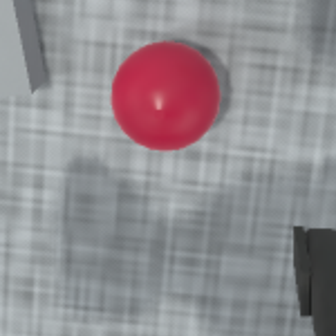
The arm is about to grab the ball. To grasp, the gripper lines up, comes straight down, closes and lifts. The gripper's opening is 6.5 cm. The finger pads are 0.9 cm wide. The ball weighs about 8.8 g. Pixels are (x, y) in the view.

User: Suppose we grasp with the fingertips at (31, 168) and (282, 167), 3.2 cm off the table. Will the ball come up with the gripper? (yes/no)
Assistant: no
